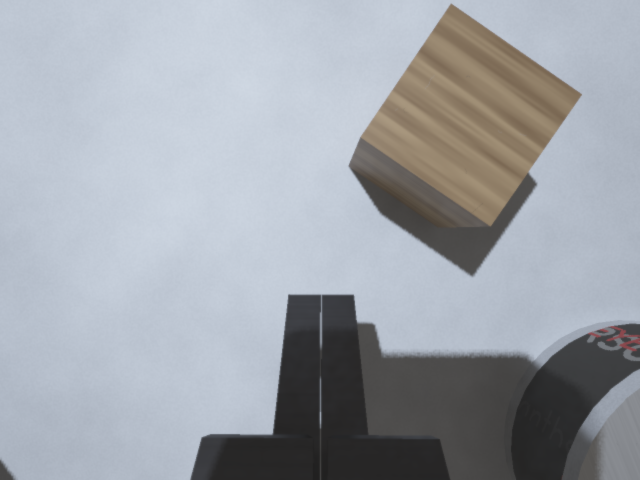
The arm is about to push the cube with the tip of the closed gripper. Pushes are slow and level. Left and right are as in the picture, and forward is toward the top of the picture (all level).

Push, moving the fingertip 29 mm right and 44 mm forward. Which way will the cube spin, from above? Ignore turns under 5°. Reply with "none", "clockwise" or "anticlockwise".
none

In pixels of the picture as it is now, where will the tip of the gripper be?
(426, 160)

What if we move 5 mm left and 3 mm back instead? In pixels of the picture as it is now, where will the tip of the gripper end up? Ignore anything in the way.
(304, 332)

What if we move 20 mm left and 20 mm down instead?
(262, 306)
